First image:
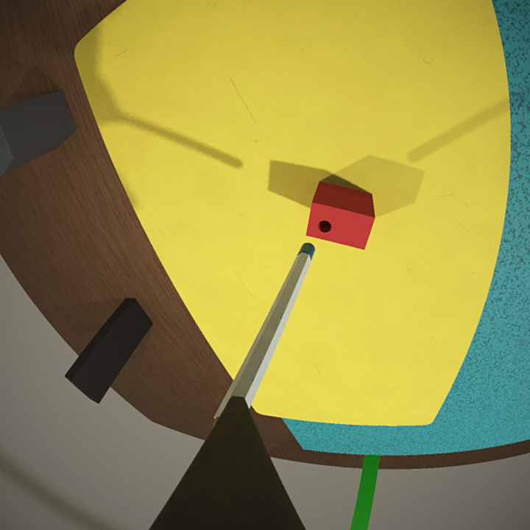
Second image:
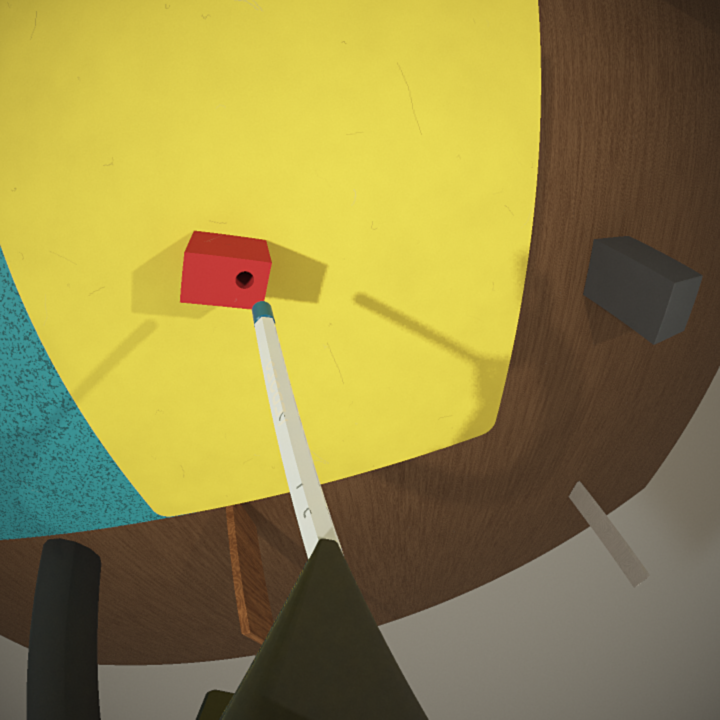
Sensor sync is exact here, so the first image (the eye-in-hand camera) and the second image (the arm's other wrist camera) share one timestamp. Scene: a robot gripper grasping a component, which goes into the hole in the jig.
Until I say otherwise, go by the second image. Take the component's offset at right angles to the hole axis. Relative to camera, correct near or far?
Near
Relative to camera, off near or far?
Far
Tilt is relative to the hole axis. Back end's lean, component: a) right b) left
a
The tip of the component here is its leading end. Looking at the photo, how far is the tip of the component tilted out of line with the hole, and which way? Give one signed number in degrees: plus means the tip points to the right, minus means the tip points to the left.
-2°
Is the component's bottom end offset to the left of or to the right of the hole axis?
right
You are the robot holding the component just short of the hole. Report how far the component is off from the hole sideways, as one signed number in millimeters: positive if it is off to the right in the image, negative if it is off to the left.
+6 mm
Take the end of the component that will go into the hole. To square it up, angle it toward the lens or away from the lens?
Away from the lens
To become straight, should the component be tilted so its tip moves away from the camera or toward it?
It should be tilted so its tip moves away from the camera.
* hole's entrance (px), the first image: (324, 226)
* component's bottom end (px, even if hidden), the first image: (308, 248)
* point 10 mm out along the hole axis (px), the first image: (322, 234)
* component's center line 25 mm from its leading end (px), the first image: (297, 273)
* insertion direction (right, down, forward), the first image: [0.29, -0.60, 0.75]
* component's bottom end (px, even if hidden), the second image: (261, 308)
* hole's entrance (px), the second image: (244, 280)
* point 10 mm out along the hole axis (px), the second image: (245, 288)
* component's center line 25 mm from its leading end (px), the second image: (269, 347)
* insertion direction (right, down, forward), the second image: [-0.29, -0.56, 0.78]
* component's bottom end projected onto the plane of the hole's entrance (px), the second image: (257, 282)
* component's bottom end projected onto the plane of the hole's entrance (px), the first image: (315, 224)
